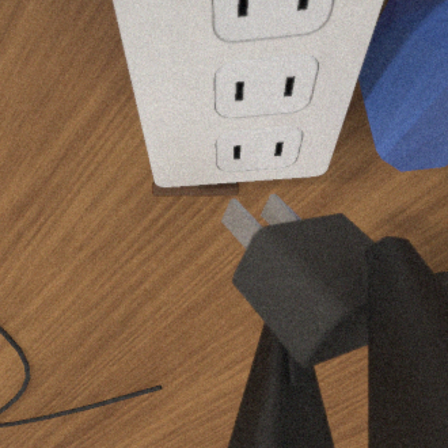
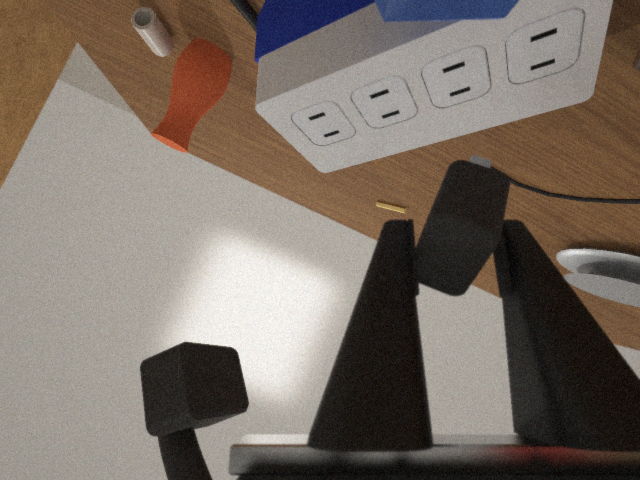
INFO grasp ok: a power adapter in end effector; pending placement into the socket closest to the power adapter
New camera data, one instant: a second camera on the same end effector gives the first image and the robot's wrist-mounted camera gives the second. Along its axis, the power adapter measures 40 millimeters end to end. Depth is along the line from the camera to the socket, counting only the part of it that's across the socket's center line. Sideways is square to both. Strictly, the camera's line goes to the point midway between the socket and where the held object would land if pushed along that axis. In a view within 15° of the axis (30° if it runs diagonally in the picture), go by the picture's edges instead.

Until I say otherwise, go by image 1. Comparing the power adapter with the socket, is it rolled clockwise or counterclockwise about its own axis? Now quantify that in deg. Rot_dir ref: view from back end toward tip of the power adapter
Clockwise, 28°
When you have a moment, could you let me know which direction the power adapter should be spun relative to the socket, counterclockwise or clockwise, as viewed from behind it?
Counterclockwise
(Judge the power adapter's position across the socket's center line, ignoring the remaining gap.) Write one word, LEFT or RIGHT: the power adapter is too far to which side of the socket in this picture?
LEFT
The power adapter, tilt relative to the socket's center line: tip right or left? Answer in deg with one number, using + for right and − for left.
-32
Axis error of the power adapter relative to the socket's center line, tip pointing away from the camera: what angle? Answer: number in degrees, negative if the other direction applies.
9
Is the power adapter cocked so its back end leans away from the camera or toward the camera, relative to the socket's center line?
Toward
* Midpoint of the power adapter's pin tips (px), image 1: [247, 206]
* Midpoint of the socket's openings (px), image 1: [264, 89]
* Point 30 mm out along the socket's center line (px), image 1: [273, 189]
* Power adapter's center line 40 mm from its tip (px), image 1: [364, 327]
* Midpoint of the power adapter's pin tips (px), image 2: [473, 174]
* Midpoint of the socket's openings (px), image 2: [456, 80]
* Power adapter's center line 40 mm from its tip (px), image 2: [448, 258]
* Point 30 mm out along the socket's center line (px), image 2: [468, 154]
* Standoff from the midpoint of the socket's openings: 34 mm
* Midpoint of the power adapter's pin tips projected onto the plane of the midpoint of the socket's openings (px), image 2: [460, 91]
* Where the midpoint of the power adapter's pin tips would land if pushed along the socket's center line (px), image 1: [239, 92]
